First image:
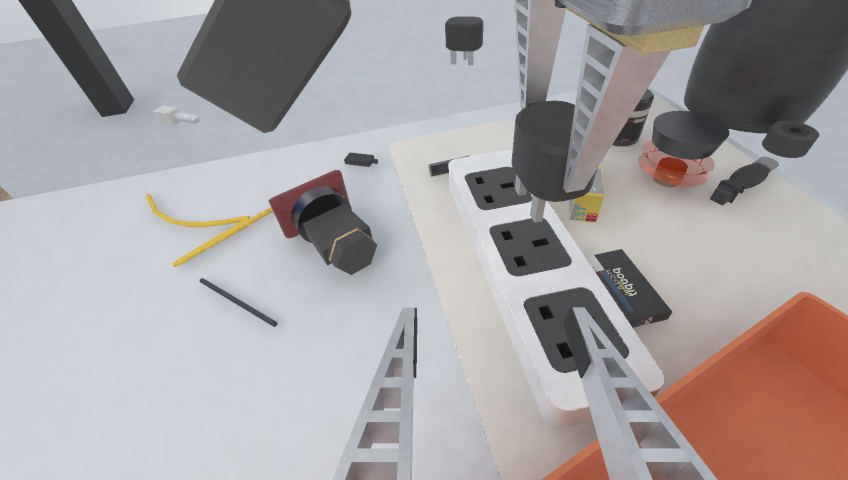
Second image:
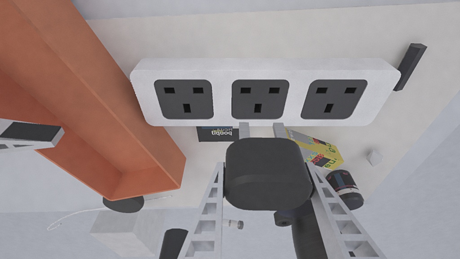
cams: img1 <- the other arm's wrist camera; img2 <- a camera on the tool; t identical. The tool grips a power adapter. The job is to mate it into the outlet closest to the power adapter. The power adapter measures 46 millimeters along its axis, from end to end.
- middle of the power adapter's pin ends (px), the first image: [544, 201]
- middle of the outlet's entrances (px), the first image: [528, 244]
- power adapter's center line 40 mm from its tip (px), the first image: [556, 134]
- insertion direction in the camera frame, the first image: [0.07, 0.70, 0.71]
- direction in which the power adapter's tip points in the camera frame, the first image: [0.08, 0.68, 0.72]
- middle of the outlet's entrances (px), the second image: [258, 101]
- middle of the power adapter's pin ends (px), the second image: [259, 134]
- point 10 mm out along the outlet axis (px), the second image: [260, 108]
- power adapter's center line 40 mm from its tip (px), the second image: [266, 186]
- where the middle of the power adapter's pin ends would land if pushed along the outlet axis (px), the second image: [254, 104]
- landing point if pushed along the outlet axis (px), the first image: [536, 247]
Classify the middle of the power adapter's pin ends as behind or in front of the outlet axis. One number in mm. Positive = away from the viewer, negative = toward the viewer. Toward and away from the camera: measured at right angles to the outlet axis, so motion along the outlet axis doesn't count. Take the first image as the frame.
-1.0
